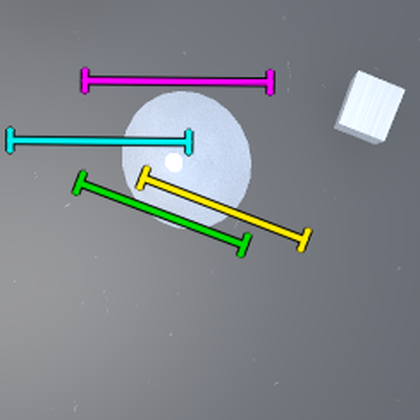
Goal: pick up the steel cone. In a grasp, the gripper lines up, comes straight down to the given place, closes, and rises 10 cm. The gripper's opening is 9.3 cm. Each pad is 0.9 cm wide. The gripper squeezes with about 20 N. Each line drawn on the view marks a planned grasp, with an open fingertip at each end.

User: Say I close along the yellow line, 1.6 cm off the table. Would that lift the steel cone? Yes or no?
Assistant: No
